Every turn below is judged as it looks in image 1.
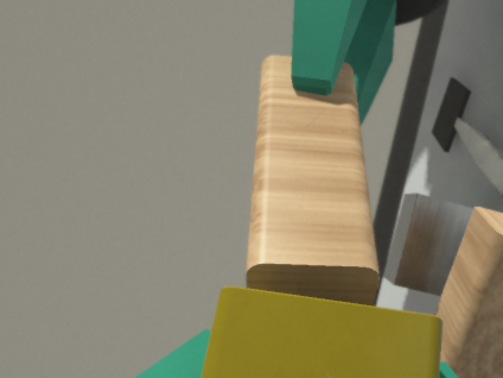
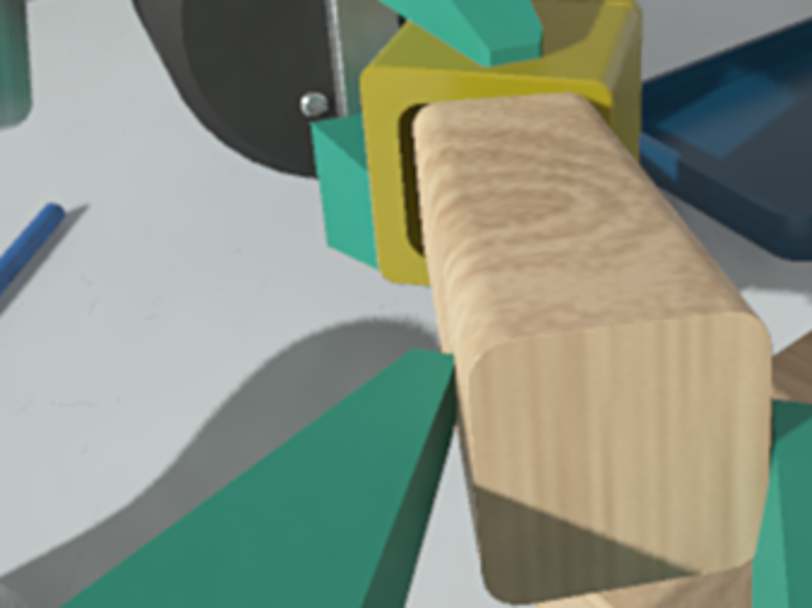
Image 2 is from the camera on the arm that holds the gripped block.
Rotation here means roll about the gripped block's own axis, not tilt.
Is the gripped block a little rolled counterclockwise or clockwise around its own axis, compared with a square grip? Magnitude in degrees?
Clockwise, 9°
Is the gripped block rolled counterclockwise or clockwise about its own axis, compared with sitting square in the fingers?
Clockwise
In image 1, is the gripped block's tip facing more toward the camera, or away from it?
Toward
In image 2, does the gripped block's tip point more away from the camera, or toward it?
Away
